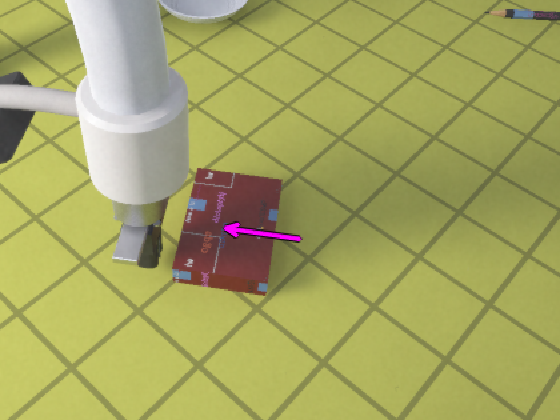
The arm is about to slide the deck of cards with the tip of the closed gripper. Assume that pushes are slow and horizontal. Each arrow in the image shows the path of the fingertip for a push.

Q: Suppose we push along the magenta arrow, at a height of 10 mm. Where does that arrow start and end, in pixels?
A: From [298, 238] to [226, 228]

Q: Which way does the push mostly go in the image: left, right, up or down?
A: left

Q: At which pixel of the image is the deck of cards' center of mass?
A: [229, 228]

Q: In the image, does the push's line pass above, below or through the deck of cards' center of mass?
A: Through it

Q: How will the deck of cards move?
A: It slides along with almost no turn.
